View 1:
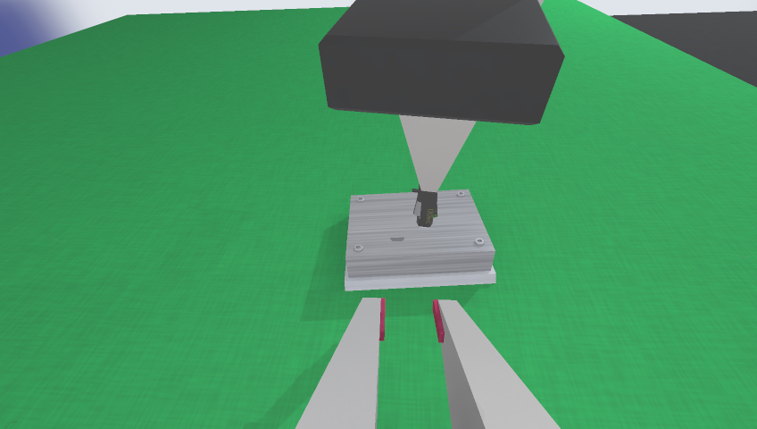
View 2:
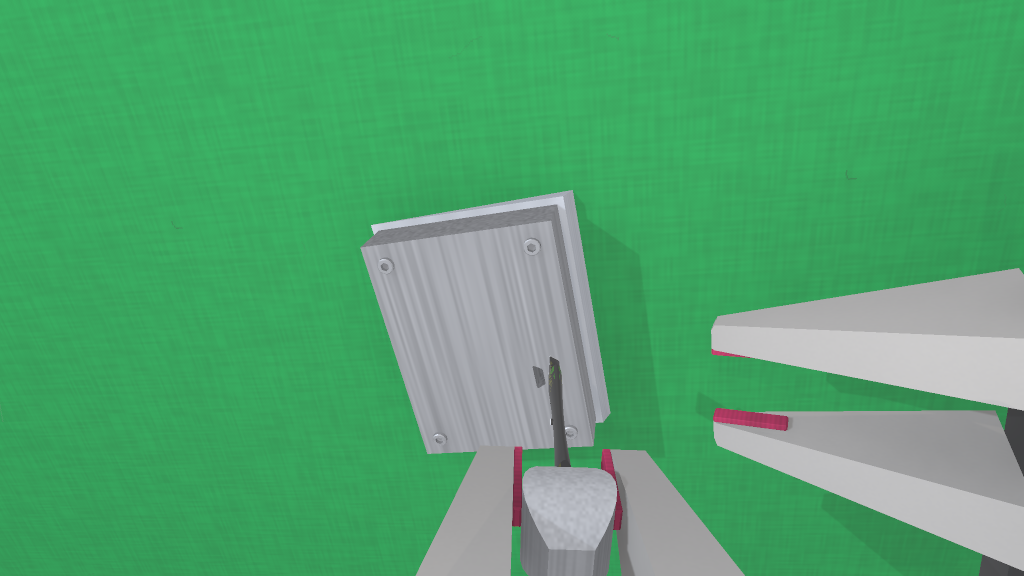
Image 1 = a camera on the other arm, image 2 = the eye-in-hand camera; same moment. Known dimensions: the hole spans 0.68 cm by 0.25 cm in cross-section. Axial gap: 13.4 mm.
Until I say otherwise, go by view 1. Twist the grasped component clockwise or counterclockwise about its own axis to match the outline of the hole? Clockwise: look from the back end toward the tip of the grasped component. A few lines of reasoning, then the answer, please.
Across its tip, its midline runs from (416, 224) to (431, 226)
Matched to the hole, that would run from (416, 226) to (431, 225)
So it's rolled about 13° clockwise
Answer: counterclockwise
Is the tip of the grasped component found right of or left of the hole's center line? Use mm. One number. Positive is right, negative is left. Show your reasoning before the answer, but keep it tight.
Tip at (424, 225), hole at (397, 239)
Gap along the axis ≈ 13.4 mm
Pushed straight in, it lands at (423, 249)
Its miss has a component of 25.5 px right
Scale that way ≈ 2.23 px/mm
Offset = 25.5 / 2.23 = 11.4 mm
Answer: +11.4
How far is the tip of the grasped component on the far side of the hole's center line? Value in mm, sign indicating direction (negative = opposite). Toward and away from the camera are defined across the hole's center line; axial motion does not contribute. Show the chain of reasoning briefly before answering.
View 1: tip at (424, 225), hole at (397, 239)
View 2: tip at (553, 367), hole at (539, 376)
Let g be the gap along the axis, d the offset away from view 1's camera, and s the offset to the right in view 1
s ≈ 11.4 mm
In view 1 it looks 5.4 mm out along the axis: 0.74 g + 0.67 d - 0.04 s = 5.4
In view 2 it looks 2.7 mm across the axis (right is positive): -0.96 d - 0.28 s = 2.7
Solving: g = 13.5 mm, d = -6.1 mm
Answer: -6.1
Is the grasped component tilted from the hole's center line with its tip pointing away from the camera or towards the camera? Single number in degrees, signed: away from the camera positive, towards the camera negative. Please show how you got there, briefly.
If it were straight, the grasped component would be seen about 50° from end-on
It's seen about 41° from end-on
Its back end leans 50 - 41 = 9° towards the camera, so its tip points away from the camera
Answer: +9
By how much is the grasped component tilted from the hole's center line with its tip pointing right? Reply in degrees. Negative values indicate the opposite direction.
-2
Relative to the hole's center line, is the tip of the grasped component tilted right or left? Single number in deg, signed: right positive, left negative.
-2
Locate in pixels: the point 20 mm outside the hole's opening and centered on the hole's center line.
(396, 204)
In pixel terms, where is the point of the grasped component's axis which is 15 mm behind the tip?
(426, 200)
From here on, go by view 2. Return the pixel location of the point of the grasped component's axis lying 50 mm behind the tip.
(567, 533)
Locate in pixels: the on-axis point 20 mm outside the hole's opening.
(527, 425)
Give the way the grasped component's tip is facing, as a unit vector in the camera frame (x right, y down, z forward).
[0.02, -0.39, 0.92]
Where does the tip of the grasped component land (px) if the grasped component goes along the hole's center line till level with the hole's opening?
(560, 338)
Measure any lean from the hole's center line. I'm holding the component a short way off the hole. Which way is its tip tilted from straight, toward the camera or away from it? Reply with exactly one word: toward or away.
away
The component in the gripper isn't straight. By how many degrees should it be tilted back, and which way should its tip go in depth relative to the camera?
4°, tip toward the camera
